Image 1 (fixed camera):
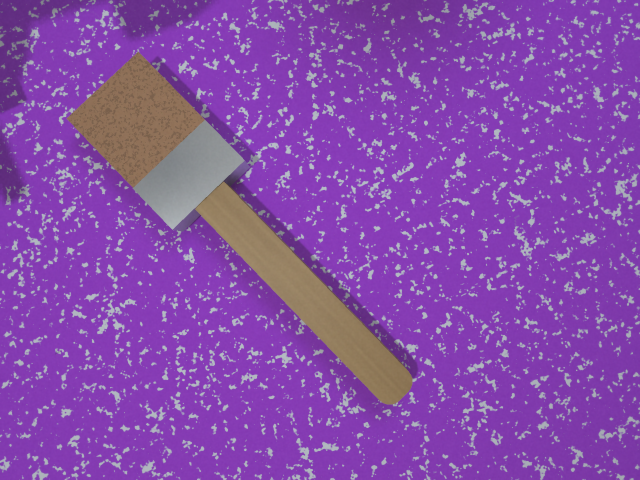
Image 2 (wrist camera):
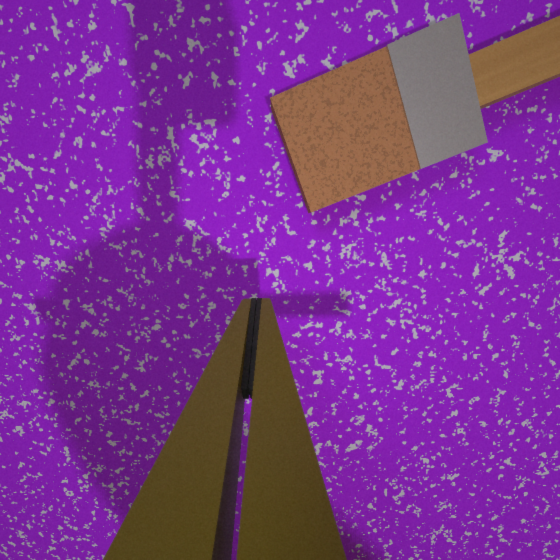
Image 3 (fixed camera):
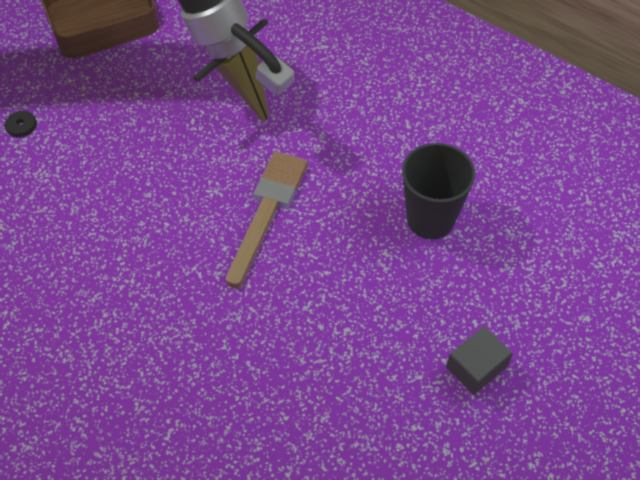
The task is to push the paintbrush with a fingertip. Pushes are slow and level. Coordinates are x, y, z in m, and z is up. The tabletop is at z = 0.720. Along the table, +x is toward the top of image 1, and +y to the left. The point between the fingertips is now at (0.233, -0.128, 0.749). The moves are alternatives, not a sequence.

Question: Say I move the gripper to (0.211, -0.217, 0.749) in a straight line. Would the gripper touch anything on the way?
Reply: No.

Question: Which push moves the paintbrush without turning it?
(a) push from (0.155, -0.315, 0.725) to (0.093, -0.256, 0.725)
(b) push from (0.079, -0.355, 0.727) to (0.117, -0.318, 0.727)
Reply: (b)

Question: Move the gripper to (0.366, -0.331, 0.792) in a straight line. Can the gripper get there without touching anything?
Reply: No

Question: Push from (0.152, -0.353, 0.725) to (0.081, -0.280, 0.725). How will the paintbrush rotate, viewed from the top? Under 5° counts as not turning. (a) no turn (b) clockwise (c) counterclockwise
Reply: b

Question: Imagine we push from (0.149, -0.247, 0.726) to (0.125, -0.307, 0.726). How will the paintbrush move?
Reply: It slides, and turns counterclockwise by about 10° (seen from above).

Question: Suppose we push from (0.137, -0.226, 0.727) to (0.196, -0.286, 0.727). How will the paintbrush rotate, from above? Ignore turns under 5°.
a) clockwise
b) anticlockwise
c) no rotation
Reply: b

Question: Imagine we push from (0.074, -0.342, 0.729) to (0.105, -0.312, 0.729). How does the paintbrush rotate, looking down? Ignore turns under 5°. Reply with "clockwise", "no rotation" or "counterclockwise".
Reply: no rotation

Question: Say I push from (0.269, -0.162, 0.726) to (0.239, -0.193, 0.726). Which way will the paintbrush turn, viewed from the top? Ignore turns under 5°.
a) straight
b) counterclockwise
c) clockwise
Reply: a

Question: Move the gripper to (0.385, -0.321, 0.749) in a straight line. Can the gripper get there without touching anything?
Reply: No.
